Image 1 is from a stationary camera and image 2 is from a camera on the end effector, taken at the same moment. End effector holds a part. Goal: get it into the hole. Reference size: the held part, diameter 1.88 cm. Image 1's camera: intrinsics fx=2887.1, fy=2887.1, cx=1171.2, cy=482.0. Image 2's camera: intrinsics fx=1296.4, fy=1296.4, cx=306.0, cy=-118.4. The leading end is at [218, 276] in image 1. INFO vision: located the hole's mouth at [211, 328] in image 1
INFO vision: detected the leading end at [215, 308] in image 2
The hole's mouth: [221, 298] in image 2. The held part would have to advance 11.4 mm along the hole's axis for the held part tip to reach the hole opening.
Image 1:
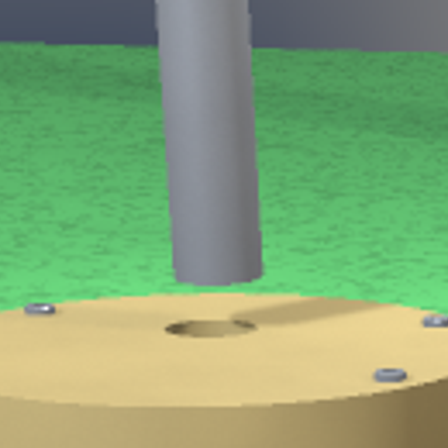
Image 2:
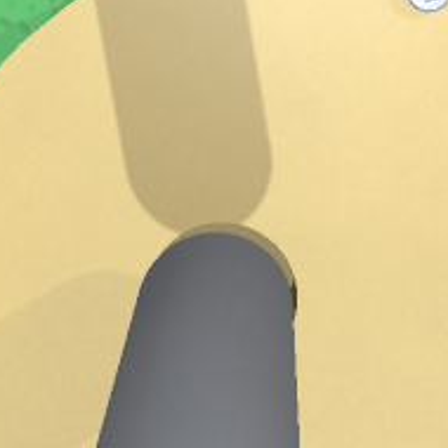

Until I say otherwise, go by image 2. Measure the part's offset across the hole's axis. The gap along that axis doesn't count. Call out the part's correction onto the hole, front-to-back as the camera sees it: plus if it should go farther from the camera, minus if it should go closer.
+2.3 mm

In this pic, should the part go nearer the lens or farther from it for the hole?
Farther
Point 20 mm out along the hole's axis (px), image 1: [208, 238]
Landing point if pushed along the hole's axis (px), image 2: [221, 279]
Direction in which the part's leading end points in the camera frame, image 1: [-0.04, 0.96, 0.29]
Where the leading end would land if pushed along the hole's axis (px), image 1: [220, 327]
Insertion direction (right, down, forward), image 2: [0.00, 0.00, 1.00]
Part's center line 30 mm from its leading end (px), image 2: [202, 423]
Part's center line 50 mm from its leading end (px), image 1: [205, 49]

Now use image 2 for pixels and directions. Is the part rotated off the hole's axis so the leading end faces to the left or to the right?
Left

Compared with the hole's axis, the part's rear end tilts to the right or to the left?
Right
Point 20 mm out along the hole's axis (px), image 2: [211, 354]

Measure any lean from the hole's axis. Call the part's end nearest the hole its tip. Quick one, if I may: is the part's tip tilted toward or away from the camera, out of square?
Toward
